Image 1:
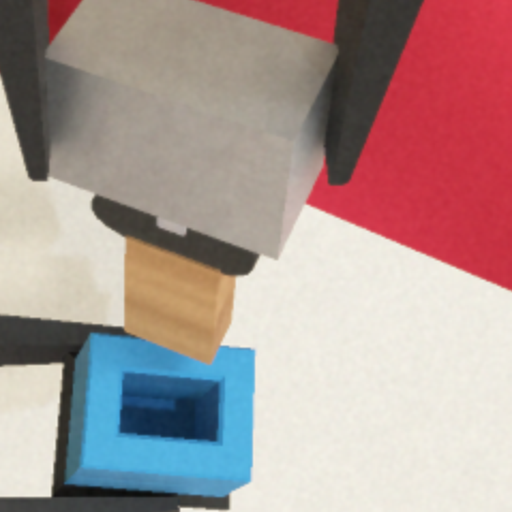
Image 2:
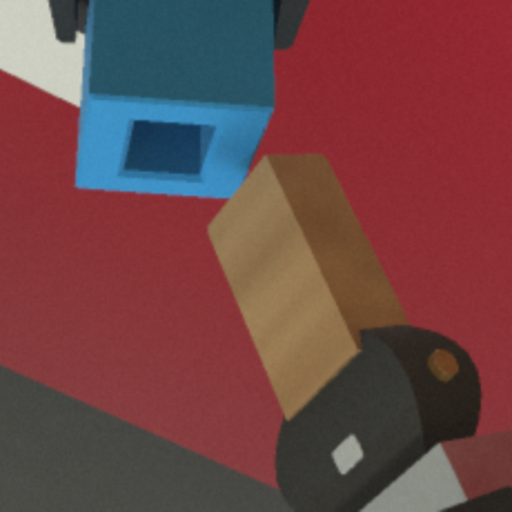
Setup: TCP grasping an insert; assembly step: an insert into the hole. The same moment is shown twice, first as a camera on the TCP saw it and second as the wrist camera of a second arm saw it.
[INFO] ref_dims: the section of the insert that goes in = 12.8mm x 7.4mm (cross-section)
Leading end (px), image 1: [178, 328]
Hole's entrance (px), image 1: [170, 405]
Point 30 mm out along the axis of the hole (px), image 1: [217, 362]
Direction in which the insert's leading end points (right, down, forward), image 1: [-0.02, 0.73, 0.69]
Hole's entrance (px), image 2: [168, 152]
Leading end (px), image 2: [263, 190]
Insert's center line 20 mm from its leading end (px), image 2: [347, 370]
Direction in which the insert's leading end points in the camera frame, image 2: [-0.33, -0.71, 0.62]
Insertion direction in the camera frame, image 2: [0.04, -0.84, 0.55]
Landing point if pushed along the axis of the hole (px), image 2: [263, 159]
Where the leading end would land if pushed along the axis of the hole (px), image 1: [173, 333]

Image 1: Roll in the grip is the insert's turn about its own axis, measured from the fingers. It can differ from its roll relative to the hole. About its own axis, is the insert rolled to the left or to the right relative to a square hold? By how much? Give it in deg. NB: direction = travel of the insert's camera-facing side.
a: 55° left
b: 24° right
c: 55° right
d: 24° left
d

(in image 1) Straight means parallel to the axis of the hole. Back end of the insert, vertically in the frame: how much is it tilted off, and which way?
21°, up

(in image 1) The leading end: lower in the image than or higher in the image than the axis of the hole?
Higher

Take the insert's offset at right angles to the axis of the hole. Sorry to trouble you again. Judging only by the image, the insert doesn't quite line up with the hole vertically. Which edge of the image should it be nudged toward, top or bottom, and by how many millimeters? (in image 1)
Bottom, 10 mm

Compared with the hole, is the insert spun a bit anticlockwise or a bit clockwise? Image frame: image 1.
clockwise

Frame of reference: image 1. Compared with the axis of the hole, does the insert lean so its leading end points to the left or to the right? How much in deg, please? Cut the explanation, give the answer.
Right, 8°

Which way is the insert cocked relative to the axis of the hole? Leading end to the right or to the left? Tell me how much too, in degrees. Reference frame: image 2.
Left, 22°

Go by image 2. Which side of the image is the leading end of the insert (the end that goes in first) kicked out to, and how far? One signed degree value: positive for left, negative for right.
22°
